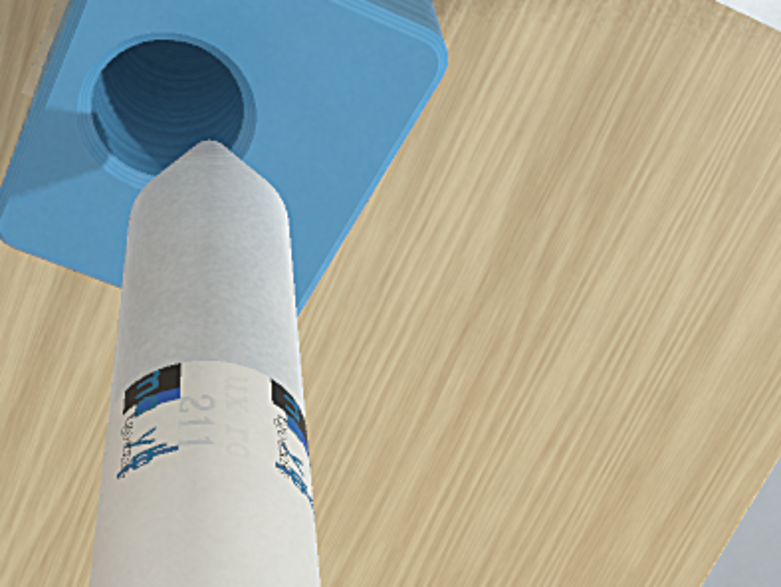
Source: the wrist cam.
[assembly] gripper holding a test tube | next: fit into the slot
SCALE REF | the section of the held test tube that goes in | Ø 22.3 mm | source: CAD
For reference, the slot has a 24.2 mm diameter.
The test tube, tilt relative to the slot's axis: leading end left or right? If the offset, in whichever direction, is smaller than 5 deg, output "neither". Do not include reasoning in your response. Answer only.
neither
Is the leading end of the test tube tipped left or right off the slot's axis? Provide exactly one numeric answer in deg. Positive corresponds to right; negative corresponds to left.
-1.9
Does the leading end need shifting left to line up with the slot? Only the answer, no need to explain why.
Yes
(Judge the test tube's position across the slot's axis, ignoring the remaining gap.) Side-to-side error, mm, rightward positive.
7.3 mm
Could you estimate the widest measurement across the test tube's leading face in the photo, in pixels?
36 px
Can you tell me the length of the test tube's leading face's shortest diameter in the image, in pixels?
31 px
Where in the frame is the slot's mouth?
[166, 116]
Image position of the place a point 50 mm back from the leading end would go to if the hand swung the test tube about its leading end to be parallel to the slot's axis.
[194, 361]
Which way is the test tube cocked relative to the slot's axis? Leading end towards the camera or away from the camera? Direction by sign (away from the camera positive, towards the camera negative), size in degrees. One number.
-1.0
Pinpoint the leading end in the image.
[209, 156]
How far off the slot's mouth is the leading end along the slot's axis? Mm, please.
7.0 mm
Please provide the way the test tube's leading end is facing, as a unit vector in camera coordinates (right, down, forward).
[0.01, -0.59, 0.81]
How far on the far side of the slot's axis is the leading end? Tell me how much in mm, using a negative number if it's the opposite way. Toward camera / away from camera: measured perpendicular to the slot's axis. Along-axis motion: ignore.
+2.2
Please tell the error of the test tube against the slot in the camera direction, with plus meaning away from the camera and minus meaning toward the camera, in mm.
+2.2 mm
